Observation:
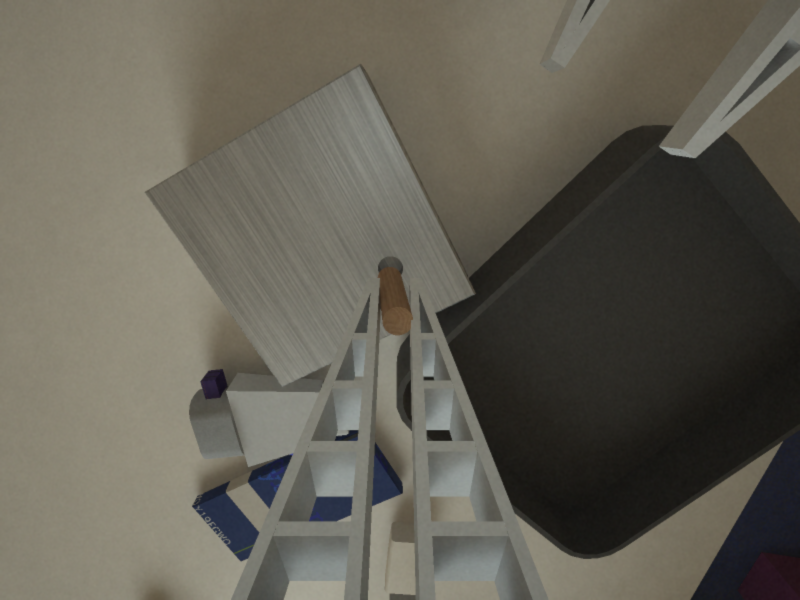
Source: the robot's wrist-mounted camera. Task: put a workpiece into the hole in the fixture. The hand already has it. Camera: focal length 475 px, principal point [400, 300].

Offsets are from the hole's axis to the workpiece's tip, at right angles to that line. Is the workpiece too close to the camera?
Yes.

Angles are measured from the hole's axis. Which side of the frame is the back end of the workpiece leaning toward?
Right

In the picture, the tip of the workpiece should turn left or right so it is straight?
right

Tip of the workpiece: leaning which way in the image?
Left
